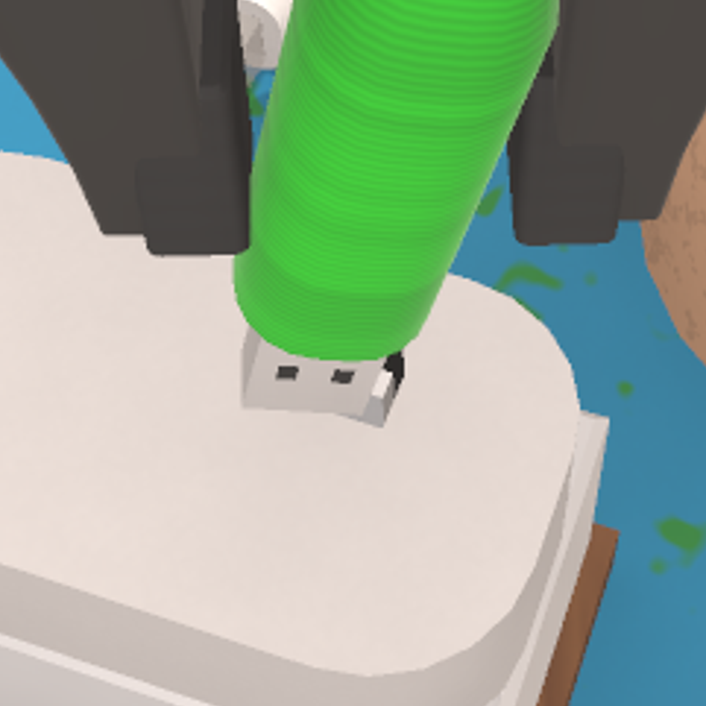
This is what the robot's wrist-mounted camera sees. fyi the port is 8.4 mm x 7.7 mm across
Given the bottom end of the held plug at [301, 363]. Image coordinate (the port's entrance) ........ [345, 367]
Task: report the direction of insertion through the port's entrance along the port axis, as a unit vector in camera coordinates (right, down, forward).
[-0.01, 0.58, 0.81]

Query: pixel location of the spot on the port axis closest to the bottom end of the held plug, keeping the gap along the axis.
[341, 310]

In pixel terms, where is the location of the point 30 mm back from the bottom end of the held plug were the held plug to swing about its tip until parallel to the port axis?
[272, 70]

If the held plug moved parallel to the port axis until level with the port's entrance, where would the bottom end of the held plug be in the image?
[307, 418]

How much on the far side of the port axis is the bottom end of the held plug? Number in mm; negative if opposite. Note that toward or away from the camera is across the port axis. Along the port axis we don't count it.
-4

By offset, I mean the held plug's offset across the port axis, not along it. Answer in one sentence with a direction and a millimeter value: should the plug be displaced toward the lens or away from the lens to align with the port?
It should be displaced 4 mm away from the lens.

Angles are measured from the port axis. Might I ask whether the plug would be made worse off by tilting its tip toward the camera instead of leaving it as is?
No

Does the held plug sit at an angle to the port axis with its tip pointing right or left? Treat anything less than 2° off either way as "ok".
Left

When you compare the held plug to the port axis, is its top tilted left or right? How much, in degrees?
Right, 11°

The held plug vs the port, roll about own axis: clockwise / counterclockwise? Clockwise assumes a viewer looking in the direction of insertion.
Counterclockwise

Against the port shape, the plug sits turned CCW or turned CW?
CCW

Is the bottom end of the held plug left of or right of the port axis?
Left

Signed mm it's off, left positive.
3 mm
